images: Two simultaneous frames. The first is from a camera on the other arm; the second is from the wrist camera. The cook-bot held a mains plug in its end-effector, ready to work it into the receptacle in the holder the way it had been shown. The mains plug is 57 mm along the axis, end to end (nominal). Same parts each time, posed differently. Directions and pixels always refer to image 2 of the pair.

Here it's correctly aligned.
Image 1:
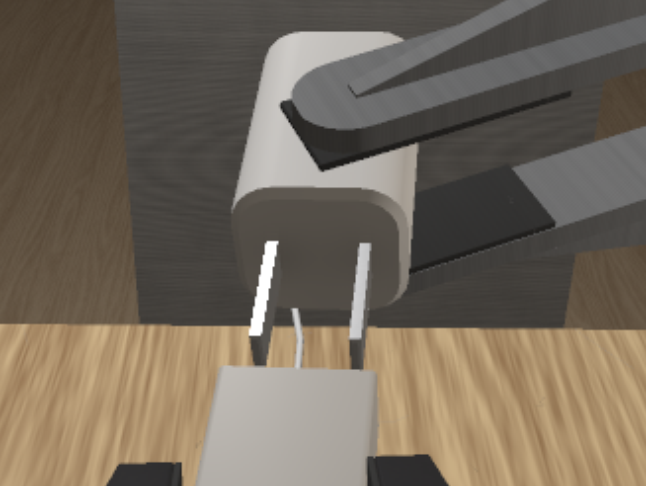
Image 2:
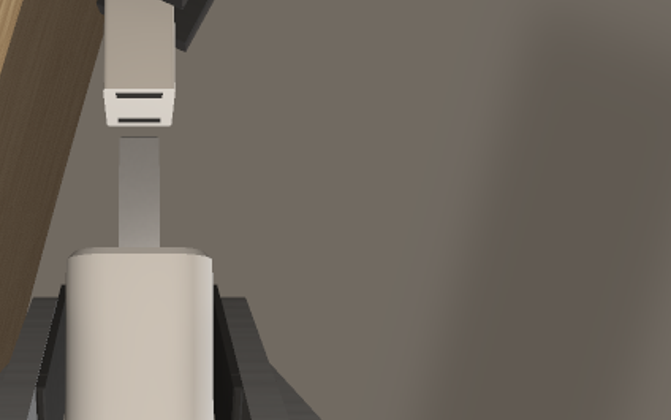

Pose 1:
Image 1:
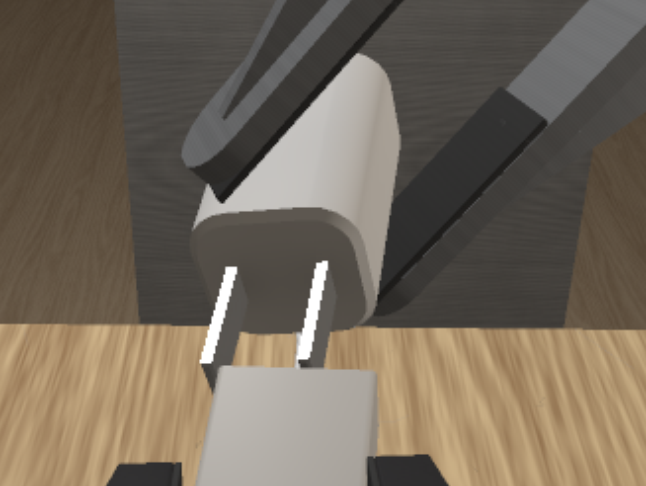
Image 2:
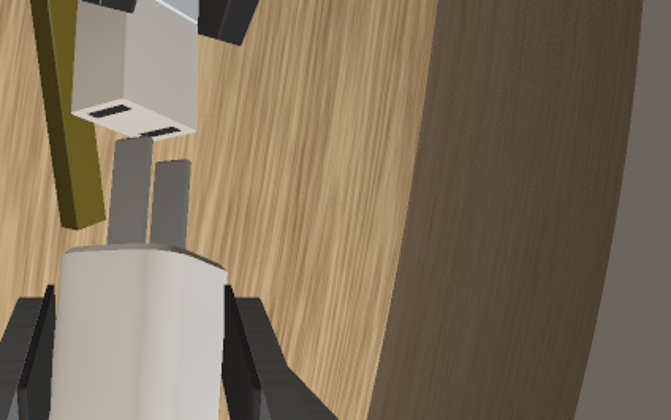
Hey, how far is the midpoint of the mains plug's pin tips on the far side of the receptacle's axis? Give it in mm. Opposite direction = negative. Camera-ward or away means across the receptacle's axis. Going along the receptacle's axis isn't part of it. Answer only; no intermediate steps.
+4.5
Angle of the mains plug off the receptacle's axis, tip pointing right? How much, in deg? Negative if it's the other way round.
+2
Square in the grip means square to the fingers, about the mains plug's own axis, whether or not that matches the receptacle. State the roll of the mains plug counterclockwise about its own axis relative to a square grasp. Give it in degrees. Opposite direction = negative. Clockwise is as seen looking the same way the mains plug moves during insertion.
+32
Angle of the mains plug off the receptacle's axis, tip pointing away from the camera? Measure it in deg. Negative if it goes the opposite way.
+1

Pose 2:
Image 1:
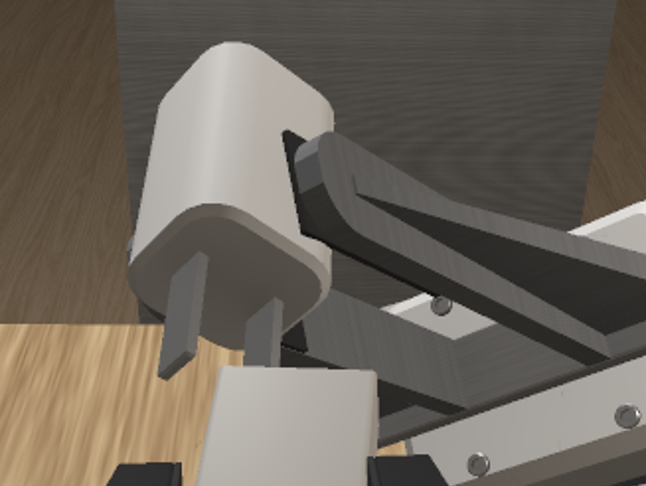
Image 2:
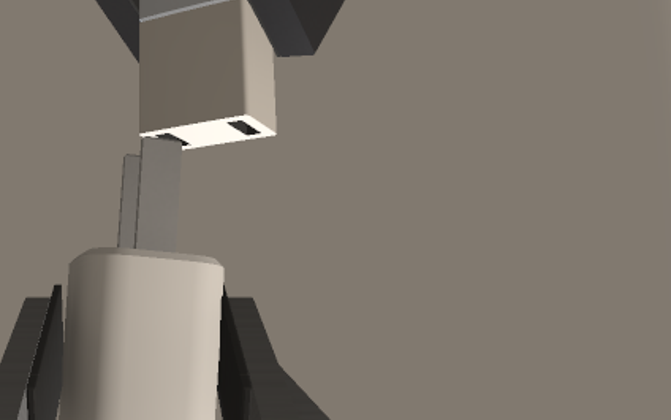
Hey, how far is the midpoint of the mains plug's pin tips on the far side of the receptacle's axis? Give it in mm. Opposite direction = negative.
+5.3
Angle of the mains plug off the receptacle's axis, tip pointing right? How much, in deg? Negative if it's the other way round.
+4
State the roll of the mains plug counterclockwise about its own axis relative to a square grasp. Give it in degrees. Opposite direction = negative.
-14
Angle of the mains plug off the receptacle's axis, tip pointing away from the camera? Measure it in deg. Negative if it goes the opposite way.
-2

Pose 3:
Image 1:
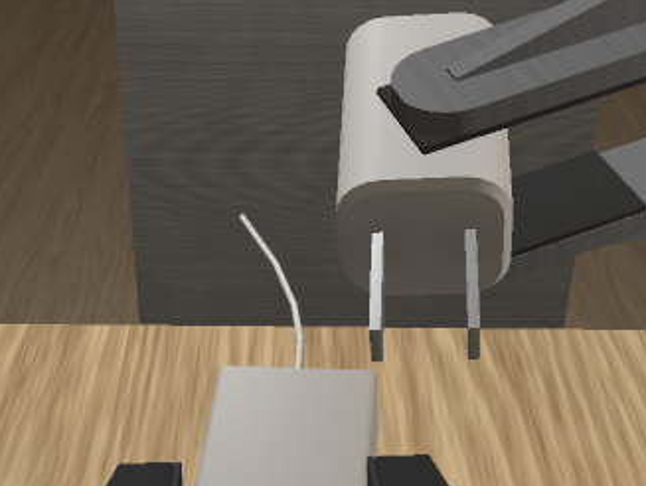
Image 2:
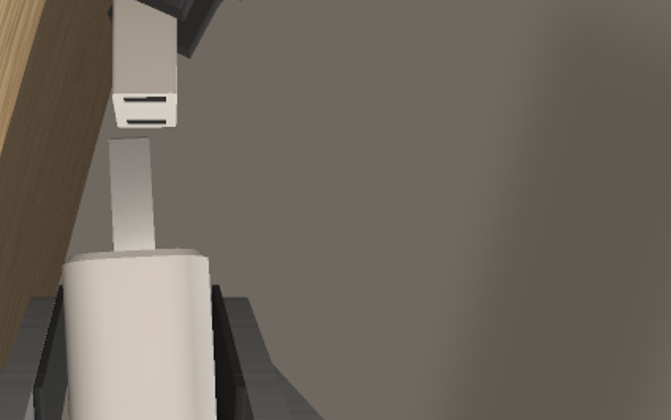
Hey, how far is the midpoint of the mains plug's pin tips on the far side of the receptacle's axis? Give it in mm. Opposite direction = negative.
-14.8
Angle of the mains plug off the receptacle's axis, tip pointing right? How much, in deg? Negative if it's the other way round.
-3
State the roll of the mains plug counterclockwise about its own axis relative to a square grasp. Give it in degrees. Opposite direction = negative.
0
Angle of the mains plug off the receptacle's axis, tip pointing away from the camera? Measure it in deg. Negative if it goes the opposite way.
-2

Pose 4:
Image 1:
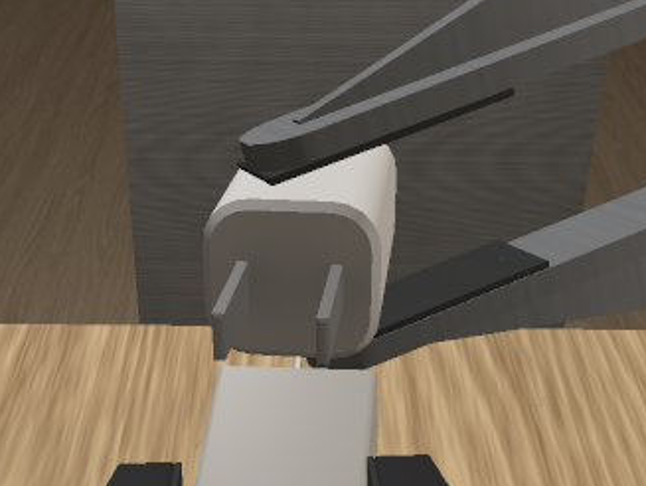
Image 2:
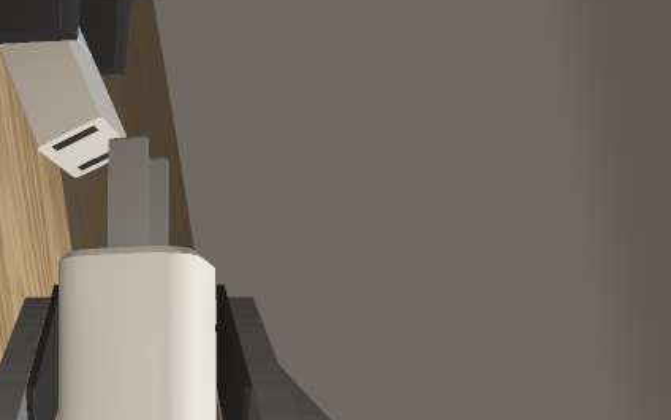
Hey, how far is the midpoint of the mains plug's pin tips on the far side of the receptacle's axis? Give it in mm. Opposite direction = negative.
+2.2
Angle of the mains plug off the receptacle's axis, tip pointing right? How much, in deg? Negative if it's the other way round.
+22
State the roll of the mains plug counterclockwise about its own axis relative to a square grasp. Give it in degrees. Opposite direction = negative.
+16
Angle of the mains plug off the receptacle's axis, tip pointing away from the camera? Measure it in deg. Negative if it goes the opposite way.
-4

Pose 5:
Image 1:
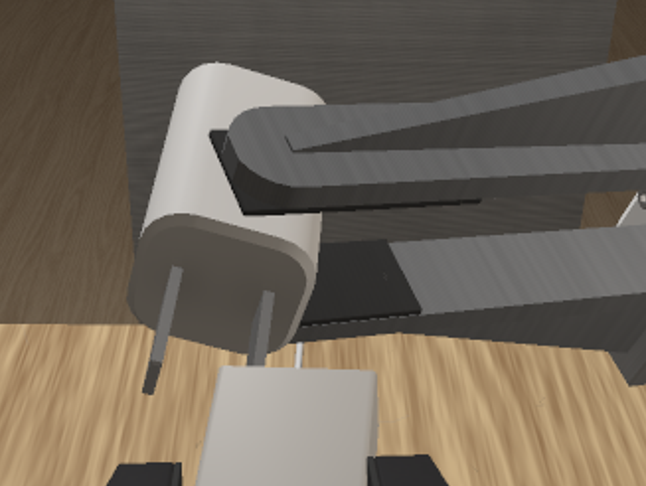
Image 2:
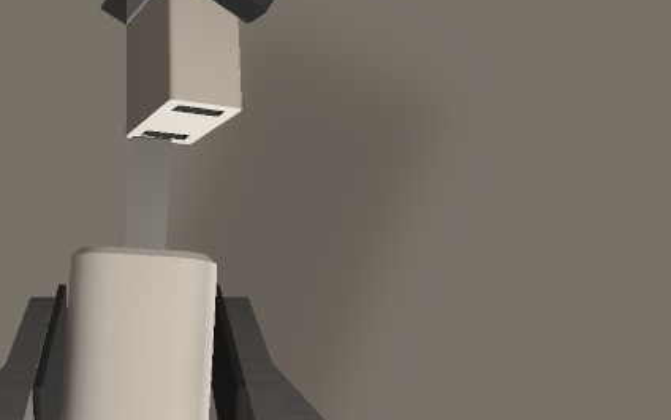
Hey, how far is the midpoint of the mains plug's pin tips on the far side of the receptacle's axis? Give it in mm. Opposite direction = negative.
+11.7
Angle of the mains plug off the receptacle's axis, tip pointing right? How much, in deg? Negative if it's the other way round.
+4
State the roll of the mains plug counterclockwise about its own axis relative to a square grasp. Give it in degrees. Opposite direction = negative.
0
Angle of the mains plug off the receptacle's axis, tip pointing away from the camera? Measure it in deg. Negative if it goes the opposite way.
-1
